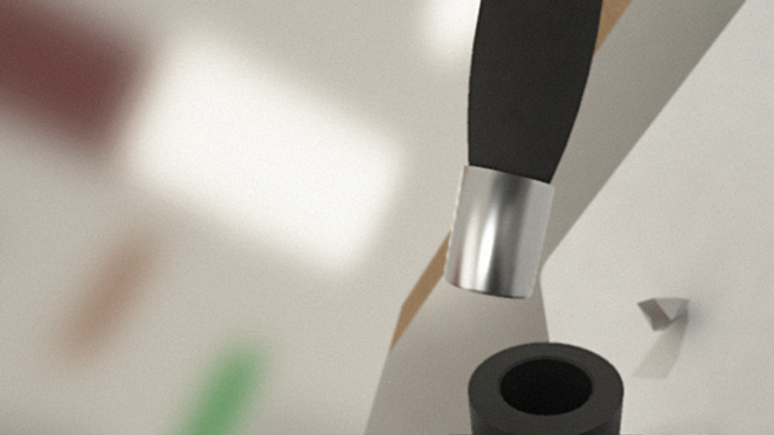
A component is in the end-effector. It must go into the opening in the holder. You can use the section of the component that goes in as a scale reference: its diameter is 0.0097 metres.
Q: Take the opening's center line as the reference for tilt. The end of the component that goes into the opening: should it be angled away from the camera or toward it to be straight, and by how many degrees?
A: Away from the camera, 16°
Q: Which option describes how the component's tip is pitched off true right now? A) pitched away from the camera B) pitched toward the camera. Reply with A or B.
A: B
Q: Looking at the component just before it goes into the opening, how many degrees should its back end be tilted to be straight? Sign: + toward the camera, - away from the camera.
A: +16°
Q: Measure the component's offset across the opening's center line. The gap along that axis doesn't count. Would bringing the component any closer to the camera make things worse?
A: No
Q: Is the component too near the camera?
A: No
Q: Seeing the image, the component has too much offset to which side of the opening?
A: The left
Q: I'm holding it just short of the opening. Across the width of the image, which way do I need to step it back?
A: To the right.
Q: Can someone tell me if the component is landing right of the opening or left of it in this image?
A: It's landing left of it.
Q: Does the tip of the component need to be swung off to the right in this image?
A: Yes.
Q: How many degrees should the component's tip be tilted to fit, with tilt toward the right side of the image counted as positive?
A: 13°
